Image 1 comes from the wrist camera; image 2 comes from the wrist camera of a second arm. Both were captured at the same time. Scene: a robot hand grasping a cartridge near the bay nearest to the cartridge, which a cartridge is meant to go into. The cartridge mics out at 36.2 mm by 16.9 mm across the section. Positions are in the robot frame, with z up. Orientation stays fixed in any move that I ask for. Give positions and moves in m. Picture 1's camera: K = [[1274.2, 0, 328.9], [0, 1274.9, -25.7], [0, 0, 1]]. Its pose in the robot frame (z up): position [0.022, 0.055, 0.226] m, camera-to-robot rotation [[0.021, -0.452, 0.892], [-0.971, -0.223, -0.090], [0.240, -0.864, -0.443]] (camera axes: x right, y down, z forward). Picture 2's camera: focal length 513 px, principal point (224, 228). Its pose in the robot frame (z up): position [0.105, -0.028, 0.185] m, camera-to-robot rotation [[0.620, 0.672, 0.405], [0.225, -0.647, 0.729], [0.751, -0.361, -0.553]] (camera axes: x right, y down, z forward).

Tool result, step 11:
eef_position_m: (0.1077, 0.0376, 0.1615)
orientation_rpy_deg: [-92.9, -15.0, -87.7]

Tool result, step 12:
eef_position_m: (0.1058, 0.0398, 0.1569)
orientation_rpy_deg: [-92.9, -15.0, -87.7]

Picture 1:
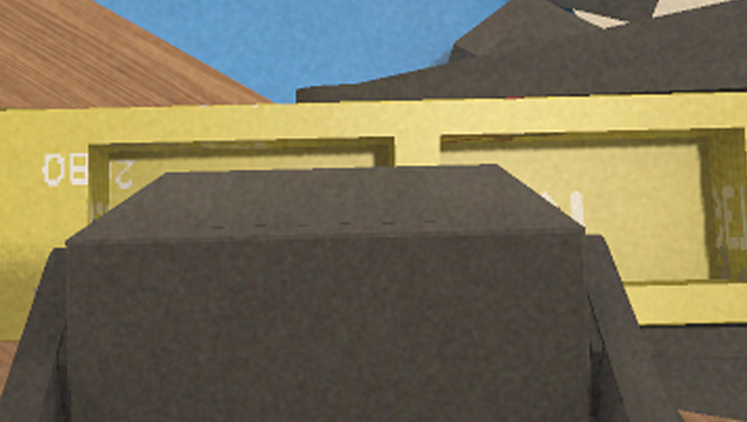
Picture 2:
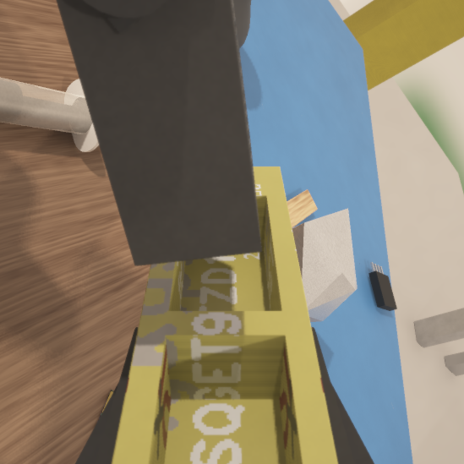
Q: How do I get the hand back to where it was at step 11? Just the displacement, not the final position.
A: (0.0019, -0.0022, 0.0046)
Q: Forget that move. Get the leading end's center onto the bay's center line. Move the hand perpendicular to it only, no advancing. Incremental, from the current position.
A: (0.0018, 0.0115, -0.0002)
